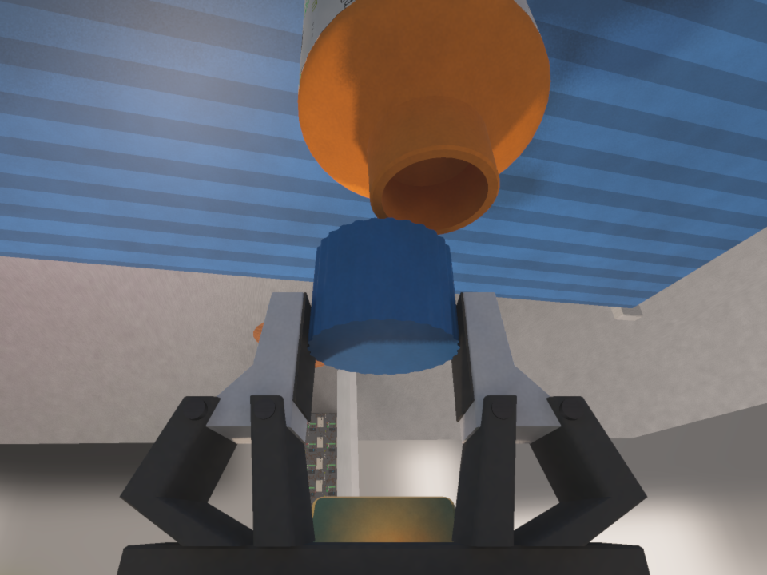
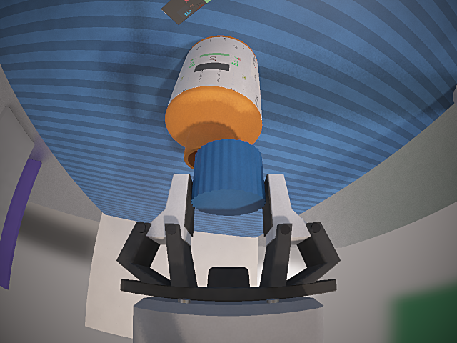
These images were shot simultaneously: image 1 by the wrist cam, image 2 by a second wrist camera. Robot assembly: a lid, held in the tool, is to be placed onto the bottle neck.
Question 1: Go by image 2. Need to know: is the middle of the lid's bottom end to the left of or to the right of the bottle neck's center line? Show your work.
Leading end at [228, 159], bottle neck at [208, 162]
Gap along the axis ≈ 8.1 mm
Pushed straight on, it lands at [229, 148]
Its miss has a component of 19.4 px to the right
Scale that way ≈ 1.53 px/mm
Offset = 19.4 / 1.53 = 12.7 mm
Answer: right

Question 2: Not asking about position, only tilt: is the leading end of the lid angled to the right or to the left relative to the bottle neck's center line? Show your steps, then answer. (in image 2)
Leading end at [228, 159]
20 mm back along its center line: [228, 190]
If it were straight, that would be at [226, 190]
The difference has a component of 2.0 px to the right
At about 1.81 px/mm, that's 2.0 / 1.81 = 1.1 mm
Its rear end leans asin(1.1 / 20) = 3° that way, so its leading end points to the left
Answer: left

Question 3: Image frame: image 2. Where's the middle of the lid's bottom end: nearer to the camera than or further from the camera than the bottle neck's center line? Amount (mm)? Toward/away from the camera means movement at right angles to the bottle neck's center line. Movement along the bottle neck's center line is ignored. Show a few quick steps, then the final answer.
Image 2: leading end at [228, 159], bottle neck at [208, 162]
Image 1: leading end at [383, 260], bottle neck at [434, 198]
Let g be the gap along the axis, d the offset away from image 2's camera, and s the offset to the right in image 2
s ≈ 12.6 mm
In image 2 it looks -2.9 mm out along the axis: 0.85 g + 0.52 d - 0.03 s = -2.9
In image 1 it looks 15.1 mm out along the axis: 0.75 g - 0.63 d - 0.19 s = 15.1
Solving: g = 8.1 mm, d = -18.1 mm
Answer: nearer, 18.1 mm
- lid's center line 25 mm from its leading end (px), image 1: [383, 338]
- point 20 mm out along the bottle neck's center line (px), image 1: [443, 259]
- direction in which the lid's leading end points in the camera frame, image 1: [0.00, -0.87, 0.49]
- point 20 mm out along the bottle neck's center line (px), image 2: [205, 188]
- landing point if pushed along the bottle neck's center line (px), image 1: [382, 238]
